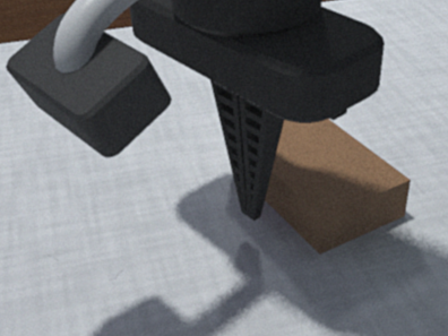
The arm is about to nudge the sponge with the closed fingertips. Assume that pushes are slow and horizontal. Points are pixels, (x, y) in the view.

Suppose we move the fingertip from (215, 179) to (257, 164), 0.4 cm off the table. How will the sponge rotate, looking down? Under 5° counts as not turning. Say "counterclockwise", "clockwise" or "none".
clockwise
